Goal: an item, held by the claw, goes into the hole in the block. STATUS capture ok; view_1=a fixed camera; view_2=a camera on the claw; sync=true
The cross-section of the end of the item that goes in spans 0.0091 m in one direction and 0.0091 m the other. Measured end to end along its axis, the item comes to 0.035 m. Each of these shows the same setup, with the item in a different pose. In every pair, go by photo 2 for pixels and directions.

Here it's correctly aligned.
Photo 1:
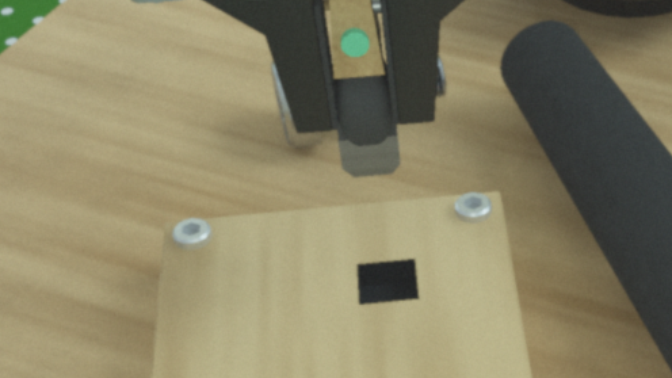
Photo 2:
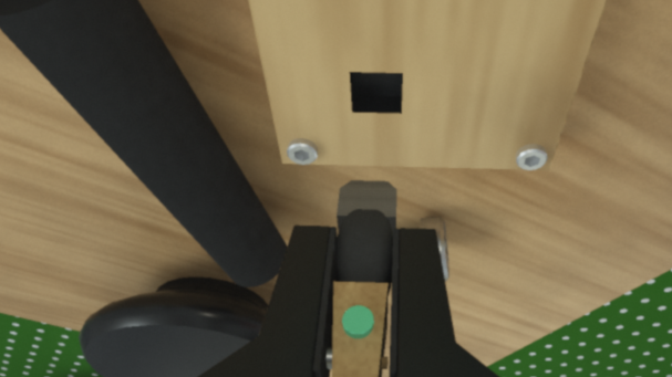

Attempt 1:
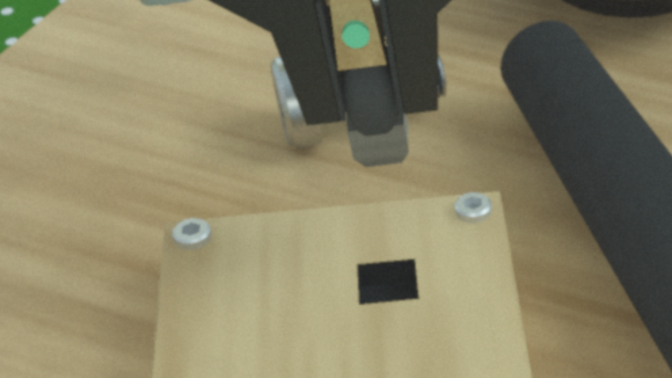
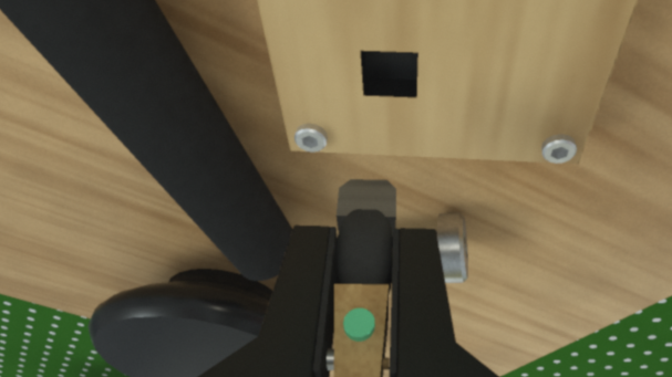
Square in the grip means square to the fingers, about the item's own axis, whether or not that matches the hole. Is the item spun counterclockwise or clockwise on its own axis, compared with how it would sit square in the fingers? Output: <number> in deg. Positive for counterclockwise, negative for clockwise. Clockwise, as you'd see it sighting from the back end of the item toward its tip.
0
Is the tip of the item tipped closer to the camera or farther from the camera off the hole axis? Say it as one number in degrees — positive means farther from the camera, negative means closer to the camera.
-1
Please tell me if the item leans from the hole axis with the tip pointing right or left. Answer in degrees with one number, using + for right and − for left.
-4
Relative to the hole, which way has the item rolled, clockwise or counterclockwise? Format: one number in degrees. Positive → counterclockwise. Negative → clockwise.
-1
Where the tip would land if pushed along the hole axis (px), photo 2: (381, 104)

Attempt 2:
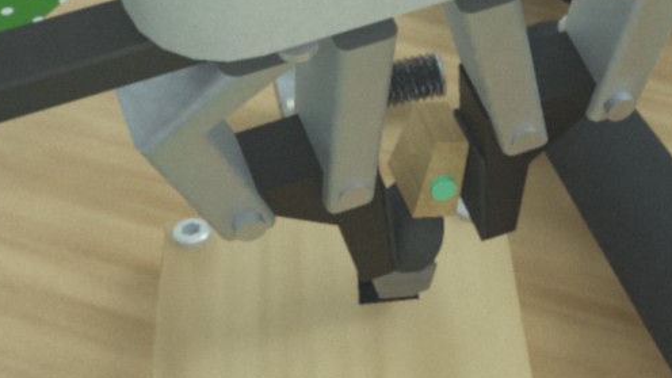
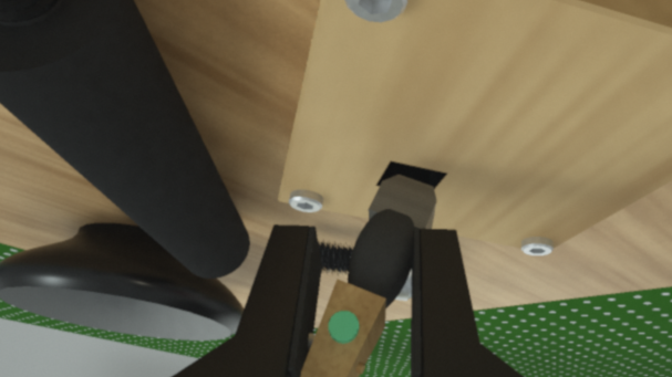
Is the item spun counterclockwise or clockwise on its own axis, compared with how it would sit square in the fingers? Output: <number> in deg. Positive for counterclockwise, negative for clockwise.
-1
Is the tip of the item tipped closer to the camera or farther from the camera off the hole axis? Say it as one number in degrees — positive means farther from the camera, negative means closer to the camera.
5
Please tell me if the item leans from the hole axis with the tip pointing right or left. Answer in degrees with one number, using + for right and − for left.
17
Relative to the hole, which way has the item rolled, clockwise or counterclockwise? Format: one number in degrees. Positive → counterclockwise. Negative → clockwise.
16
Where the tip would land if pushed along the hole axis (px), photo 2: (417, 163)

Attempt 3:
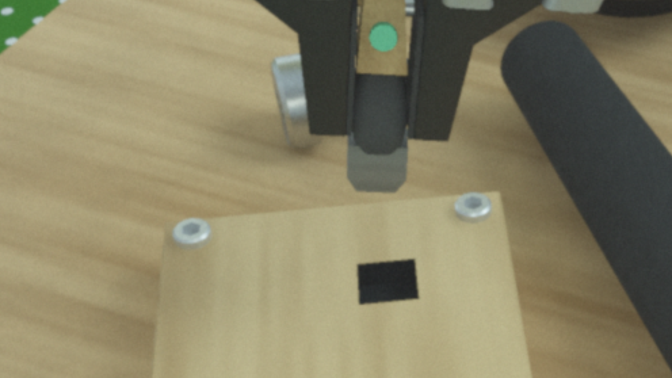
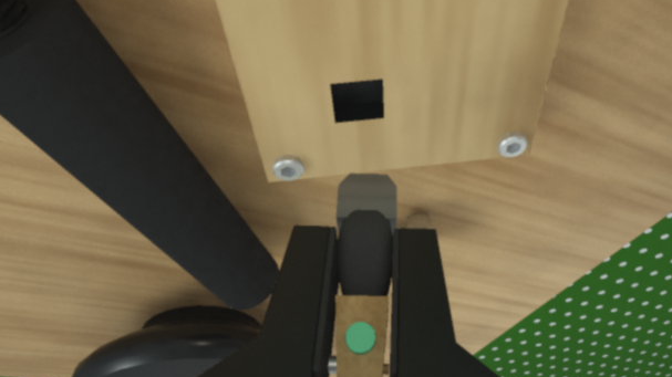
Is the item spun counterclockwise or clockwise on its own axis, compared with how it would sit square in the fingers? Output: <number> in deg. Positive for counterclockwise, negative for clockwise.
-1
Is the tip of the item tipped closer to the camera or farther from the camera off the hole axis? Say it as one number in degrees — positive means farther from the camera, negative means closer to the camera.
-11
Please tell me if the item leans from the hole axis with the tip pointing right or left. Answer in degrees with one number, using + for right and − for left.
9
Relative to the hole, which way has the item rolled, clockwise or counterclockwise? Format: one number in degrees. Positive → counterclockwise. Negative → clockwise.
-1
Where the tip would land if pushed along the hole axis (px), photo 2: (355, 85)

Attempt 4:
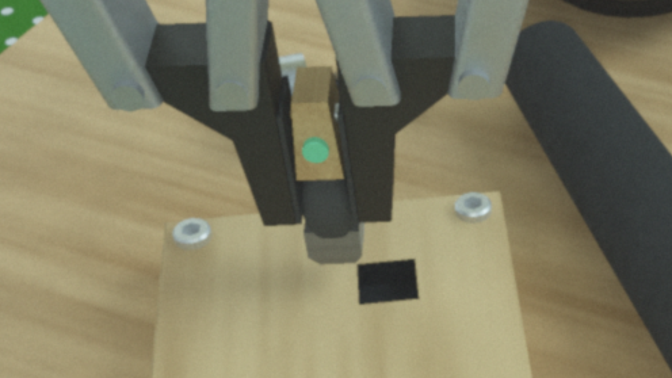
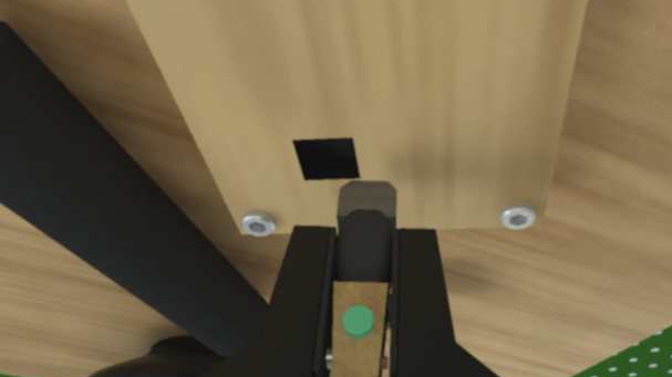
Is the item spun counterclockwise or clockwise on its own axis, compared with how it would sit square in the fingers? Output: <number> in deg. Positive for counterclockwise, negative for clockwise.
0
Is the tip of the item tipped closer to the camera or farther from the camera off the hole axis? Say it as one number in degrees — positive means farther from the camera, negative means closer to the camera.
0
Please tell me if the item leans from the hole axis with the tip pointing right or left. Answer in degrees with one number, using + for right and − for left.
0
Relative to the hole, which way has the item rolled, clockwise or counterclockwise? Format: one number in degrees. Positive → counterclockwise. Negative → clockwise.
-5
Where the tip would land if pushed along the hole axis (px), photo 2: (371, 165)

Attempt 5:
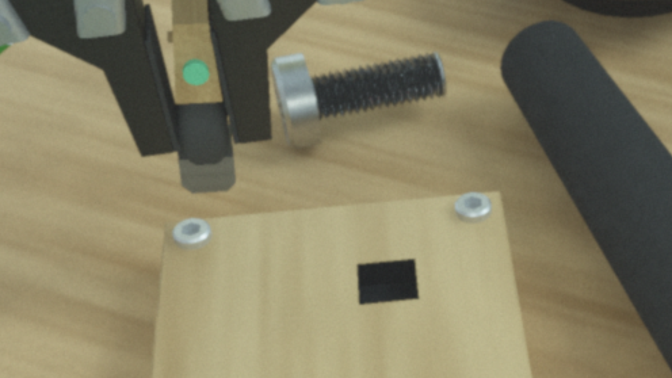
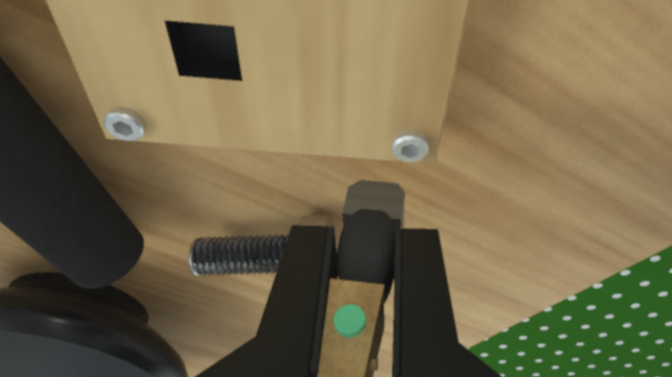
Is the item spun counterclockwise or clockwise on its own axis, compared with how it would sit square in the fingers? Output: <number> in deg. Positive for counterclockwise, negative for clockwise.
0
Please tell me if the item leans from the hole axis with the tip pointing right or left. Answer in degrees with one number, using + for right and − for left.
6
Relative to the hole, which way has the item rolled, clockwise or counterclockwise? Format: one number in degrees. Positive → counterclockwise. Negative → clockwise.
5
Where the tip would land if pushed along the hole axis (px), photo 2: (382, 143)
